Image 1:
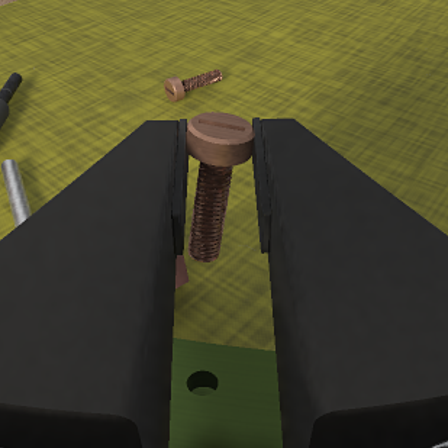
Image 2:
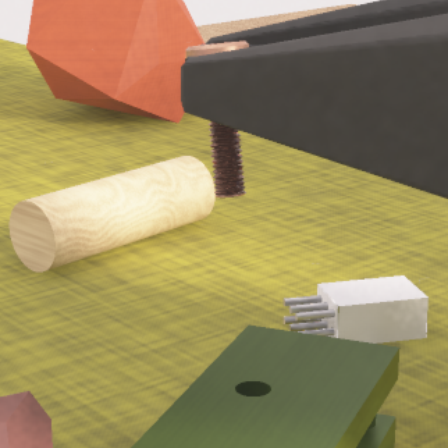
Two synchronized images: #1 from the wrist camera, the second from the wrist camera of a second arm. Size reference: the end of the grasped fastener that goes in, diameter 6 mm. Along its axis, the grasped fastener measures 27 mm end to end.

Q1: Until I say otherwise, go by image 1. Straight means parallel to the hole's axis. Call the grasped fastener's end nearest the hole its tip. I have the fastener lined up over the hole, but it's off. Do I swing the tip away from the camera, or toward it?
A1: Away from the camera.
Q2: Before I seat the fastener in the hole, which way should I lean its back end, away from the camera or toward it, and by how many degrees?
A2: Toward the camera, by 6 degrees.
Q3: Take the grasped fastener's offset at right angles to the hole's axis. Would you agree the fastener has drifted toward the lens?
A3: No
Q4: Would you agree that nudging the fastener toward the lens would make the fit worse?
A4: No
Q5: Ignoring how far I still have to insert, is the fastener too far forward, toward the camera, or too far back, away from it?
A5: It's too far back.
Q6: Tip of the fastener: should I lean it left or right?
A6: Right.
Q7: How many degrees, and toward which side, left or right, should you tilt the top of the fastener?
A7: 8 degrees, left
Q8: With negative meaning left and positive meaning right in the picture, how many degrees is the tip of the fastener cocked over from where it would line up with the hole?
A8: -8°
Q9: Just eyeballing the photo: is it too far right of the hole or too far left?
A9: It's too far right.
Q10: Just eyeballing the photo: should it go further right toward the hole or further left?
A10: It should go further left.
